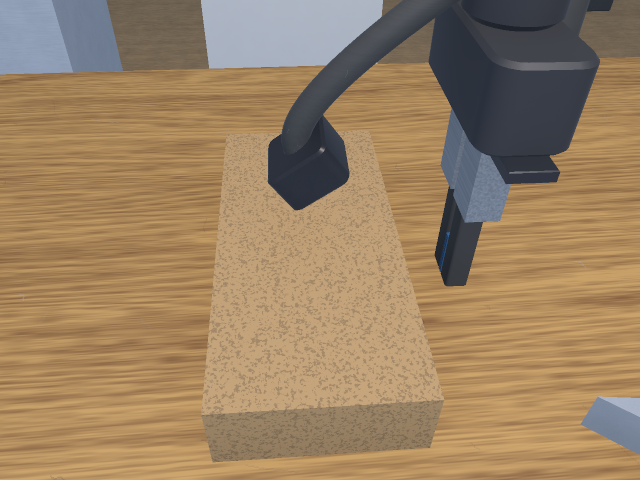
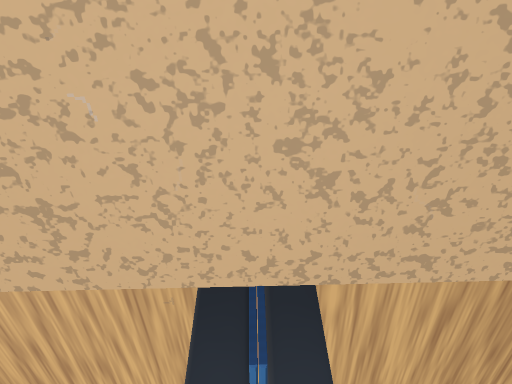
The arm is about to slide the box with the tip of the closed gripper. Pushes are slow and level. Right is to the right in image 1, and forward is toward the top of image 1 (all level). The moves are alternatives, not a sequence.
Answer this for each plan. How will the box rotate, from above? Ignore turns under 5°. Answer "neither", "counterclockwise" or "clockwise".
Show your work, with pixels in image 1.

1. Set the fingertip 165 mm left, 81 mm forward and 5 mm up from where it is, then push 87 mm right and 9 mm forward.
Center of mass: [308, 259]
Path: [197, 181] to [320, 175]
Looking along the push, its line passes 97 mm left of the center of mass.
Pushing on the left turns it clockwise.
Answer: clockwise

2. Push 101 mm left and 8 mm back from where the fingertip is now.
Center of mass: [308, 259]
Path: [449, 269] to [282, 277]
Looking along the push, its line passes 1 mm right of the center of mass.
That leaves almost no lever to turn it.
Answer: neither
